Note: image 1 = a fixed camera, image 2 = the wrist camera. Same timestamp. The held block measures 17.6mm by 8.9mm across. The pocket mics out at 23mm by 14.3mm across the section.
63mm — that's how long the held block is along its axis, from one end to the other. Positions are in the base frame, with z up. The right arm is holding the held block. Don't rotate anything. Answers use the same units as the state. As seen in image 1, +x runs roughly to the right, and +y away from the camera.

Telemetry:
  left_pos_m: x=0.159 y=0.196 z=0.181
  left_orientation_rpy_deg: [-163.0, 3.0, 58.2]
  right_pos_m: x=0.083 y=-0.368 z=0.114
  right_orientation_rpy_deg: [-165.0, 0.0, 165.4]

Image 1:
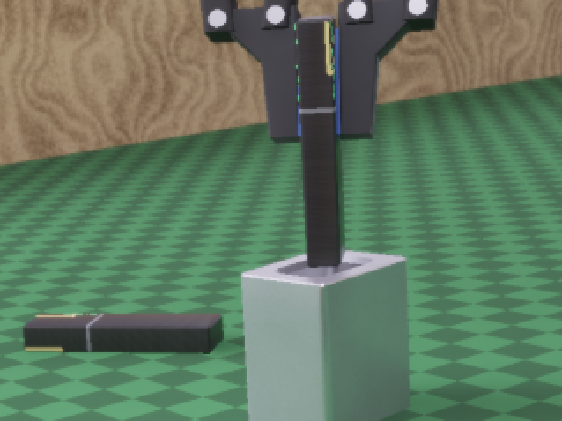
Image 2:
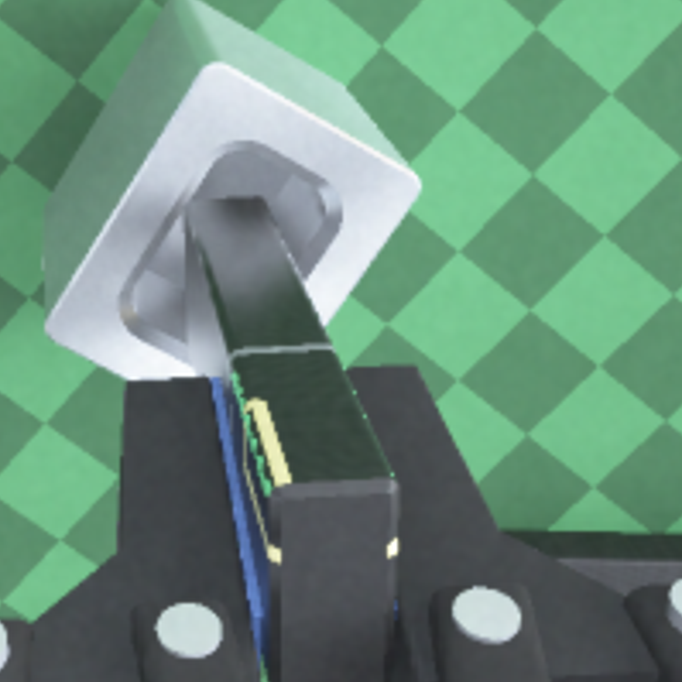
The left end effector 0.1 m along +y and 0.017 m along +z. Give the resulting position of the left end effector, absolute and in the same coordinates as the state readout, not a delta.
x=0.159 y=0.296 z=0.198
